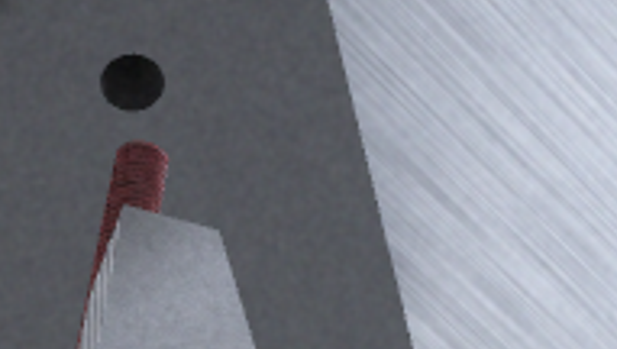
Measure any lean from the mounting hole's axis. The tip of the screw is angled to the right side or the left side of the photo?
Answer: It is angled to the right side.
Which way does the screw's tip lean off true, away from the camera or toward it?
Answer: Toward
